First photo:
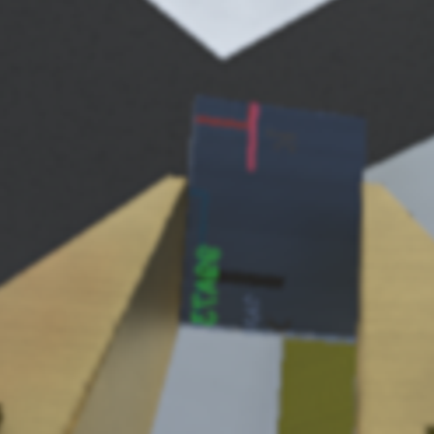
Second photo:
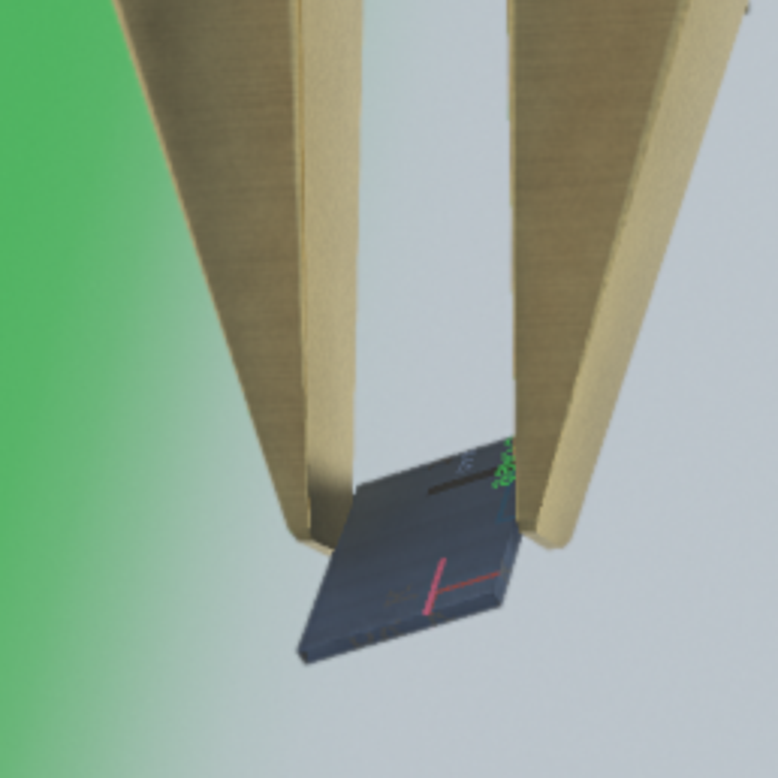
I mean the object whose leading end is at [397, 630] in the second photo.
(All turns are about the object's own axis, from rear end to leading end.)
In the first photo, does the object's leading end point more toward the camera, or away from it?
Away
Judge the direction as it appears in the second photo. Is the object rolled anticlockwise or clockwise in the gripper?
Anticlockwise
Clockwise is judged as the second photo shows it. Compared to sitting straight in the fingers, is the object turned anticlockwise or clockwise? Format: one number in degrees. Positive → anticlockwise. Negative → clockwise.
17
